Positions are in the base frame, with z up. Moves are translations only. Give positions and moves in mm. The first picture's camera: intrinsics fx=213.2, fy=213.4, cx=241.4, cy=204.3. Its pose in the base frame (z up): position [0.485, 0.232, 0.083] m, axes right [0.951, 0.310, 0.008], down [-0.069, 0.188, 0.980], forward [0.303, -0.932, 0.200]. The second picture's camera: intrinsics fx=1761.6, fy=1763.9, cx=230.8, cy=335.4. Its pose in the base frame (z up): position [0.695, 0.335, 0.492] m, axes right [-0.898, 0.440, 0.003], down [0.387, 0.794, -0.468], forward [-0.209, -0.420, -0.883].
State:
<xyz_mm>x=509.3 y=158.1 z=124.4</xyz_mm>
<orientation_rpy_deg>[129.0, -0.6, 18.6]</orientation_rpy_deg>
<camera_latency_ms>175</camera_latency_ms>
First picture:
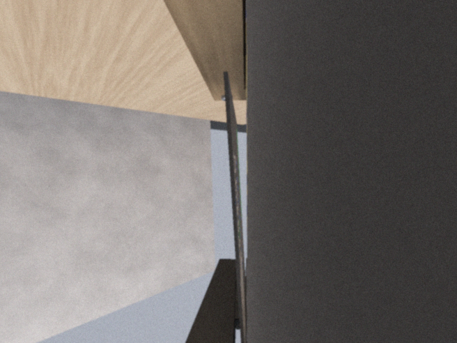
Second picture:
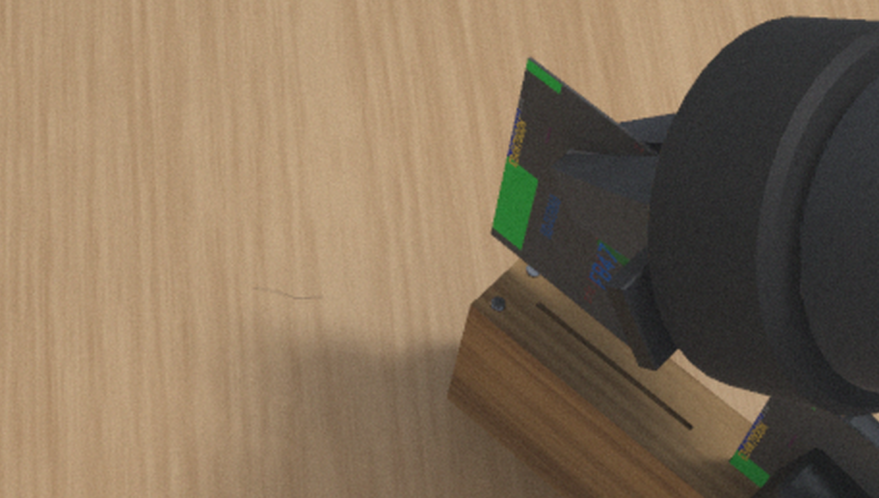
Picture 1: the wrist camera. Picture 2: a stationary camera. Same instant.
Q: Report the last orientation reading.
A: [129.0, -0.6, 18.6]
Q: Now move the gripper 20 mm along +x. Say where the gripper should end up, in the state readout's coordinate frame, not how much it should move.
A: x=529.3 y=158.1 z=124.4
